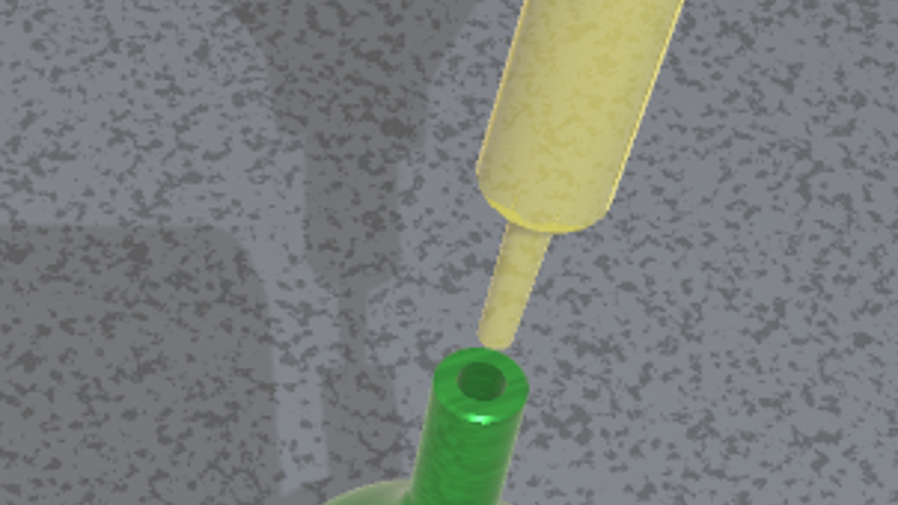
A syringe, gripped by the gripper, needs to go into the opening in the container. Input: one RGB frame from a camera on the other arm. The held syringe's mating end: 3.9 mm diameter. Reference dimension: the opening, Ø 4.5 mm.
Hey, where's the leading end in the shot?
(495, 335)
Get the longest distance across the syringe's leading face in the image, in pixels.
36
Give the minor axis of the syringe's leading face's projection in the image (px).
26
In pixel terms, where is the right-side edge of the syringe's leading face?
(512, 340)
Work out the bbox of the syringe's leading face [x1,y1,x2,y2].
[477, 322, 512, 349]
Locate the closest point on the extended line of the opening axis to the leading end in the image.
(495, 323)
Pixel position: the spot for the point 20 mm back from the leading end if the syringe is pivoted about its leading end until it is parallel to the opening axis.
(534, 171)
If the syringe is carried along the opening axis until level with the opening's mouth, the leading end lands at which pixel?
(481, 393)
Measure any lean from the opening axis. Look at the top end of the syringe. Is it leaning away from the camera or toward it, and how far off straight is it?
Away from the camera, 2 degrees
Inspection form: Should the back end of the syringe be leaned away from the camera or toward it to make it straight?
The back end should be leaned 2° toward the camera.
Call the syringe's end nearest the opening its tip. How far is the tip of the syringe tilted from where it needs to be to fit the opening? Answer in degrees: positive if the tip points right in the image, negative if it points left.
-3°
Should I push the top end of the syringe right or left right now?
Left
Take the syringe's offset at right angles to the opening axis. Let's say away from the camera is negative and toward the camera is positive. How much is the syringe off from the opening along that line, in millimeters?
+1 mm
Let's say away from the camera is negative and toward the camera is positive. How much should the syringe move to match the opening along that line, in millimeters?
-1 mm
